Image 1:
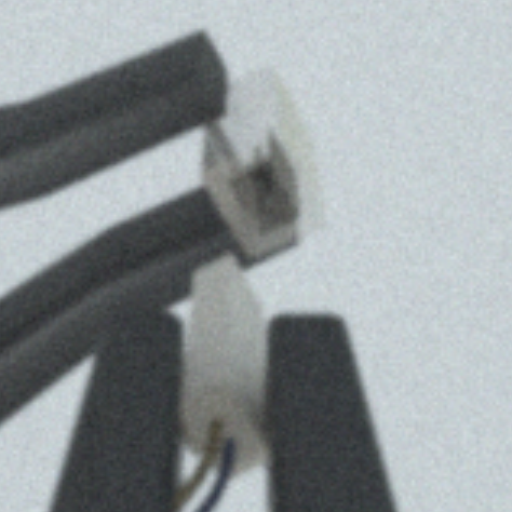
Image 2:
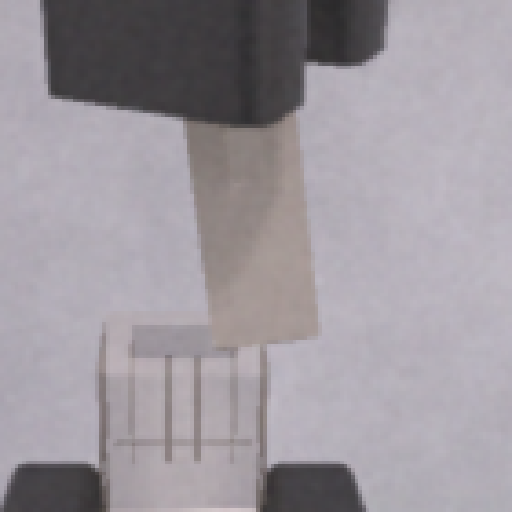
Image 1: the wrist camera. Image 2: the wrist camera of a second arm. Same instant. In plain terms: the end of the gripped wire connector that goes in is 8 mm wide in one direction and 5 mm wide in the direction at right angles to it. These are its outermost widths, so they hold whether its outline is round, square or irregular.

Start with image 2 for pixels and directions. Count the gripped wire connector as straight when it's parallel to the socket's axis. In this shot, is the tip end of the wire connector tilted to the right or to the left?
It's tilted to the right.

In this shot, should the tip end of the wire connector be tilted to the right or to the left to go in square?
It should be tilted to the left.

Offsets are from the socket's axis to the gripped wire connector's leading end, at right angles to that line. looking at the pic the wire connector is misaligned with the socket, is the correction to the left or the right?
to the left

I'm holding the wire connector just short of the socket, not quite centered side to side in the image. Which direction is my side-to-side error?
Rightward.

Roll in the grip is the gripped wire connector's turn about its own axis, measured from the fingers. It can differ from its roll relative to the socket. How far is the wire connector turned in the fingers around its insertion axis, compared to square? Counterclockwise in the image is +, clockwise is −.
30°

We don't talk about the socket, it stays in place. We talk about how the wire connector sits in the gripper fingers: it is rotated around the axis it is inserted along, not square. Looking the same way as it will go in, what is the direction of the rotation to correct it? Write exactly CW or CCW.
CW

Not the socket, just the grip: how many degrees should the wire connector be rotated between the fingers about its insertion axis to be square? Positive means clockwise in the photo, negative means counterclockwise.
30°

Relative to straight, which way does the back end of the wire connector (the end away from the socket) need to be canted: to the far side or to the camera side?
Camera side

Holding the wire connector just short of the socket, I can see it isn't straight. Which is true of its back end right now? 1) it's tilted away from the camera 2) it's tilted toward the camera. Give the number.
1

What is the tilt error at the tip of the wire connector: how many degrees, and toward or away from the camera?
3° toward the camera

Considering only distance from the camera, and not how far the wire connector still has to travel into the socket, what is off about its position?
It is too close to the camera

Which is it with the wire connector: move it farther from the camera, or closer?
Move it farther from the camera, 7.8 mm.
